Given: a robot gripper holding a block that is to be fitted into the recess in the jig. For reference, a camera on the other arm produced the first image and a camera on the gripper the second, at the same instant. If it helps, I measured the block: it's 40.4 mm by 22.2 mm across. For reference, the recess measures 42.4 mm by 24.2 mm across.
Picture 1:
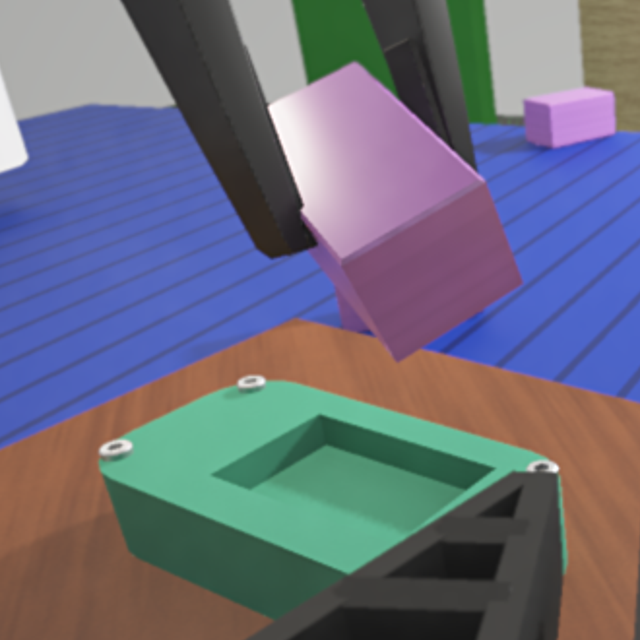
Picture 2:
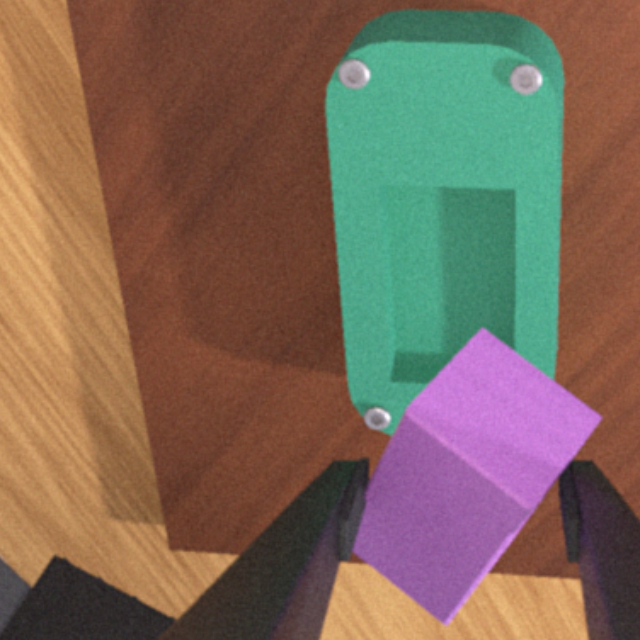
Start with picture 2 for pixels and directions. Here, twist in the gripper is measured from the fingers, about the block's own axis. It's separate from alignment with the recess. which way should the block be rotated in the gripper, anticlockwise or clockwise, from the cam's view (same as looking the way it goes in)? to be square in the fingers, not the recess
anticlockwise
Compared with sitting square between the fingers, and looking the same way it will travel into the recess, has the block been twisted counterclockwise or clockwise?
clockwise
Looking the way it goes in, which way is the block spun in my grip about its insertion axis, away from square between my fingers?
Clockwise
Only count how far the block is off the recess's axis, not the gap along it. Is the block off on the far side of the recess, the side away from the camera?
Yes
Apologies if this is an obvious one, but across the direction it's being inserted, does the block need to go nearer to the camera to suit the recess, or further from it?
nearer
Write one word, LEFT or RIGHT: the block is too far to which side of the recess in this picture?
RIGHT
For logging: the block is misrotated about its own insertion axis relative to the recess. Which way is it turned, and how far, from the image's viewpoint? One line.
clockwise 25 degrees
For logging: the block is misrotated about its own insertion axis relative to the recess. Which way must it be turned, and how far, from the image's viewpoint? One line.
counterclockwise 25 degrees
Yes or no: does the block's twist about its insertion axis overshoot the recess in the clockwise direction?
Yes
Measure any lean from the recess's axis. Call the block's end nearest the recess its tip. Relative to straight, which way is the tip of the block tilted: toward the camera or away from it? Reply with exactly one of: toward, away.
toward
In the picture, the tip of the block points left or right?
right
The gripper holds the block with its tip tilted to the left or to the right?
The tip is tilted to the right.
